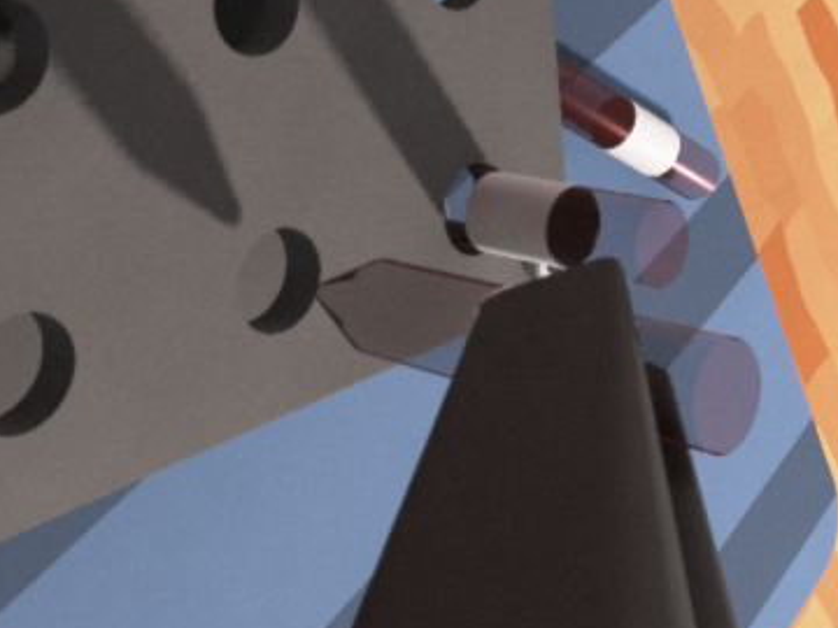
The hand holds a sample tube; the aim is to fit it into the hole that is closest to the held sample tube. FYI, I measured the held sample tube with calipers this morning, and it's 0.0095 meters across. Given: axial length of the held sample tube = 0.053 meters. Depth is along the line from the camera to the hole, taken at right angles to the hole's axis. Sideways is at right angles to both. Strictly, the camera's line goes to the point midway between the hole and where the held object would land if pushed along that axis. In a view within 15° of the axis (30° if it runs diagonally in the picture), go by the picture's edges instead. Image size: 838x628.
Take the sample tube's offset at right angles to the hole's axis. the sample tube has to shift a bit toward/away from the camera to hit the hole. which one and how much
toward, 1 mm

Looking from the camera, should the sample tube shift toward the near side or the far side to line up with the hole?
Near side

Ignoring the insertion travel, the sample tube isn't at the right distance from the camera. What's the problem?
It's too far from the camera.
